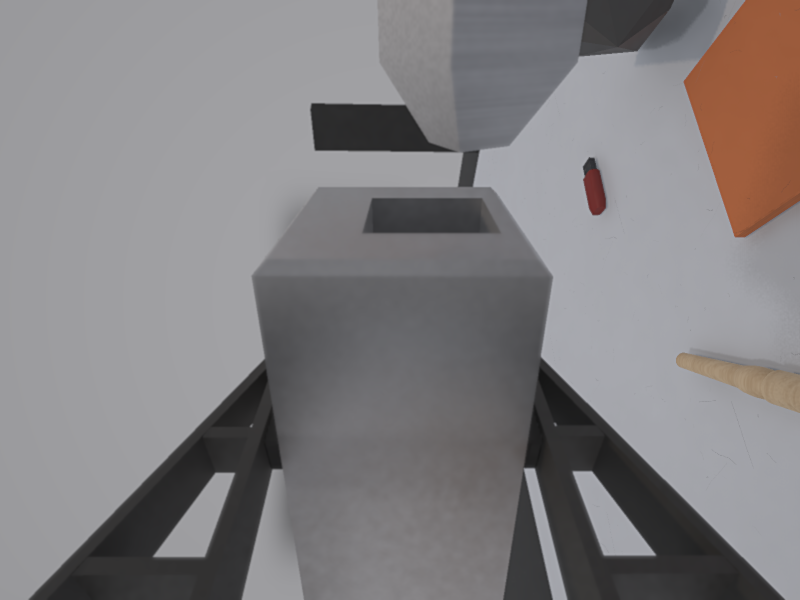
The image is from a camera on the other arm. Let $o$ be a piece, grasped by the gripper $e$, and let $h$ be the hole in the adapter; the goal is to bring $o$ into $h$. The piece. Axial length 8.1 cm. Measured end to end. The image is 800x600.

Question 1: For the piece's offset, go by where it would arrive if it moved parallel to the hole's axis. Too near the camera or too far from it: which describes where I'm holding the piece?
Too near the camera.

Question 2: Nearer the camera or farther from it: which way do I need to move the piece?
Farther from it.

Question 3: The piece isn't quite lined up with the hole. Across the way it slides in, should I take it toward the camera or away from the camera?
away

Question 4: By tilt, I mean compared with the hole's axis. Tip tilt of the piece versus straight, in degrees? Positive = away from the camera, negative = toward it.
+2°

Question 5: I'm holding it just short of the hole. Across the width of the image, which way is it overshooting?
To the right.

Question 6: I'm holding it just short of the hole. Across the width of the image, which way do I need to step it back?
To the left.

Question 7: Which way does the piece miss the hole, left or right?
right
